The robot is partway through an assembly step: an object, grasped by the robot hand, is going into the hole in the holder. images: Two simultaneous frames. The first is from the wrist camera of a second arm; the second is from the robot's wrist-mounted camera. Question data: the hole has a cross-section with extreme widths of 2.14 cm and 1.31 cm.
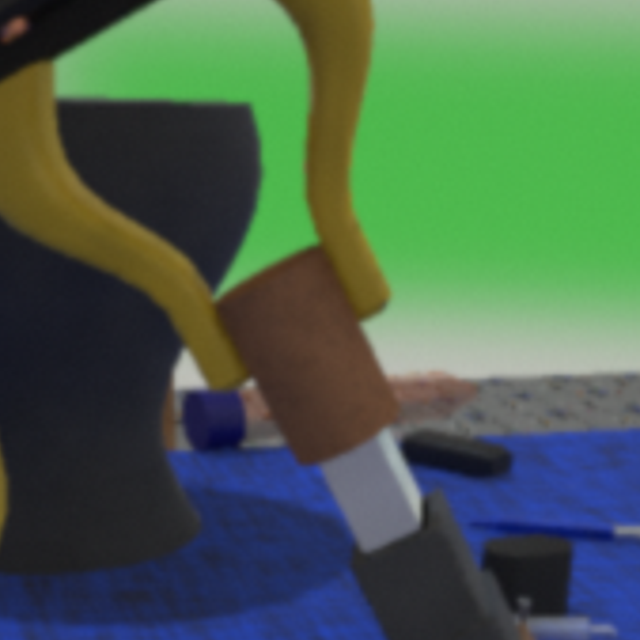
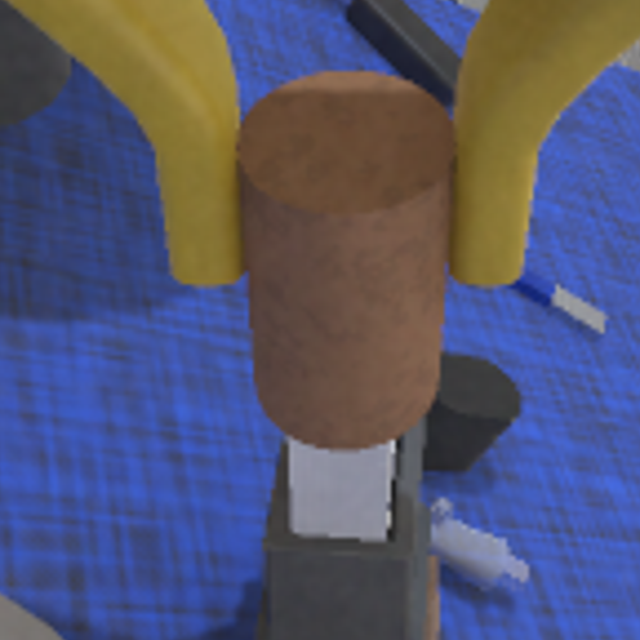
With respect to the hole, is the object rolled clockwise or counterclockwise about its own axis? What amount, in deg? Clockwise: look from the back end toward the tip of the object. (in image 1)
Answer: 0°
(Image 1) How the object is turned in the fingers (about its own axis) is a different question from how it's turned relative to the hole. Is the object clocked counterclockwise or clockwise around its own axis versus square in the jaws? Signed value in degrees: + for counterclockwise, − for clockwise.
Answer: -5
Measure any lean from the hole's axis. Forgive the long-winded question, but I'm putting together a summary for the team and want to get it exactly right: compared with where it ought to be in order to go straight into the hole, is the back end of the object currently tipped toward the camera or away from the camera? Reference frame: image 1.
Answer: Toward
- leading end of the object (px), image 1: (393, 524)
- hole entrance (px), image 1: (396, 525)
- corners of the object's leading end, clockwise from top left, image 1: (369, 521), (419, 497), (420, 528), (366, 553)
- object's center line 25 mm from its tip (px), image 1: (337, 412)
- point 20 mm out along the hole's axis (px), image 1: (351, 435)
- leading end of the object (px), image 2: (346, 481)
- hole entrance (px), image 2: (348, 474)
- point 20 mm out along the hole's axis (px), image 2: (349, 362)
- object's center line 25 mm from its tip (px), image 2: (346, 342)
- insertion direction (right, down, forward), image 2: [-0.01, 0.72, 0.69]
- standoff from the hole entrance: 0.09 cm
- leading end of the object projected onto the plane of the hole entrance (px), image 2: (346, 485)
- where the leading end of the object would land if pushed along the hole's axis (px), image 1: (395, 528)
